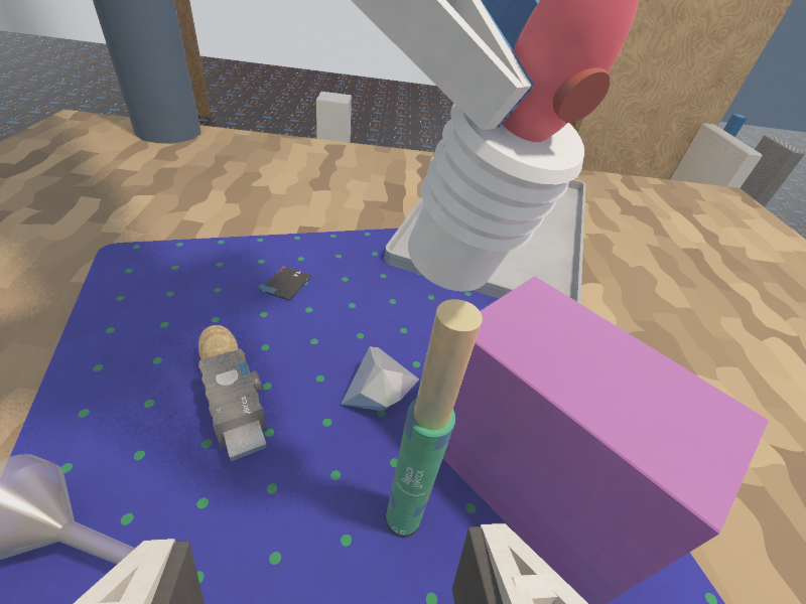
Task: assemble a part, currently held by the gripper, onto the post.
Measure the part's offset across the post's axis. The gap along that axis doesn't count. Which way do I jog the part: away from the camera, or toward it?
toward
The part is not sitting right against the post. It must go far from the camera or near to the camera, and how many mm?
Near to the camera, by 6.5 mm.
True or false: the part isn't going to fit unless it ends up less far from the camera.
True
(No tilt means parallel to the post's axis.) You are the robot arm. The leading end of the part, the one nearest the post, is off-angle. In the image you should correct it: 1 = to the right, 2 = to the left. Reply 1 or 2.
1
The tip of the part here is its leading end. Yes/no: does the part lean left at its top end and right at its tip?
no
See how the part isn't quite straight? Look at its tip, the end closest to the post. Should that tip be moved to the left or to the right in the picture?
Right
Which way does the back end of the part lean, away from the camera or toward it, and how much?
Toward the camera, 10.0 degrees.
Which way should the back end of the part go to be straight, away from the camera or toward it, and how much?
Away from the camera, 10.0 degrees.
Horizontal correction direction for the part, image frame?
right
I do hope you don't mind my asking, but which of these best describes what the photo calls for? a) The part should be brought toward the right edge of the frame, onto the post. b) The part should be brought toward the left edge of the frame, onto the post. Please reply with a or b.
a
